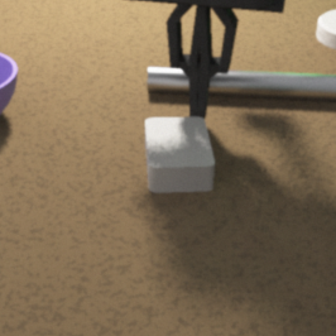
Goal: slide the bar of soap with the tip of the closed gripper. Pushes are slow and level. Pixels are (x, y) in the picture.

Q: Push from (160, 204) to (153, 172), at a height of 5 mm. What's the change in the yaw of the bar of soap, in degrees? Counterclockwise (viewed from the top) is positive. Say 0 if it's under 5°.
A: -20
